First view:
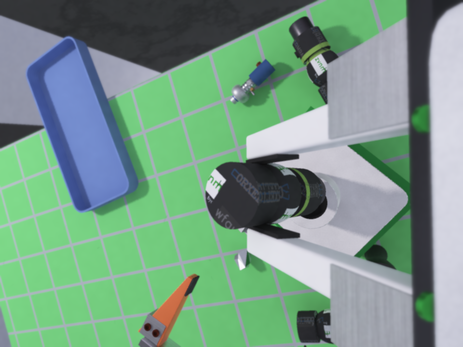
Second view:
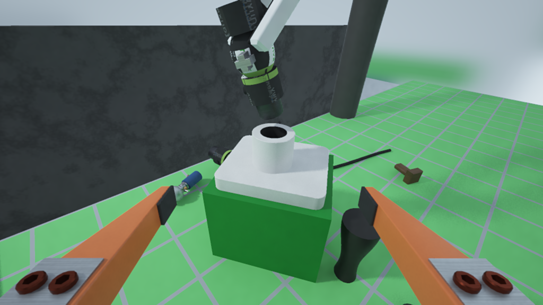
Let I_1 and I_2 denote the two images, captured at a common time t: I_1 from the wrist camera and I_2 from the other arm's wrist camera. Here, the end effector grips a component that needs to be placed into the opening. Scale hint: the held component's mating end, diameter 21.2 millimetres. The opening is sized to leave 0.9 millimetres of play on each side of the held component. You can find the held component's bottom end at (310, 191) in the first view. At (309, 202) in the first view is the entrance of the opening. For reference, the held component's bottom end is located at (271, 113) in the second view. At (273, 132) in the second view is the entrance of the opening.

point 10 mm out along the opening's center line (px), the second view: (274, 121)
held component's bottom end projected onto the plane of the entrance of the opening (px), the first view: (313, 188)
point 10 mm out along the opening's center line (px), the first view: (307, 205)
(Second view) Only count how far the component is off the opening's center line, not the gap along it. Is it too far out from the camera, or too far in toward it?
Too far out from the camera, 9.4 mm.
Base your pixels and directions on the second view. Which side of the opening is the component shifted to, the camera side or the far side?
The far side, 9.4 mm.
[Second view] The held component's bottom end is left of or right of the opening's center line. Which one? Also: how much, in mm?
left, 2.4 mm
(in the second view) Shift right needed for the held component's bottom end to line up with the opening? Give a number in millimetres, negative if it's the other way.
2.4
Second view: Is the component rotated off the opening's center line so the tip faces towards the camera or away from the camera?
away
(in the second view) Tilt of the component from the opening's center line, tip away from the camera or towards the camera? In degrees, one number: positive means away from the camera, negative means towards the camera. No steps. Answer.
3
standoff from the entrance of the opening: 12.6 mm
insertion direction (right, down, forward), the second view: [-0.03, 0.85, 0.52]
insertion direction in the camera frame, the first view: [0.36, -0.08, 0.93]
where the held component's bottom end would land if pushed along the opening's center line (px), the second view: (271, 127)
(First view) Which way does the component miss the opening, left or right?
right
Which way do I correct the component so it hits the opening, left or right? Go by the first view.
left
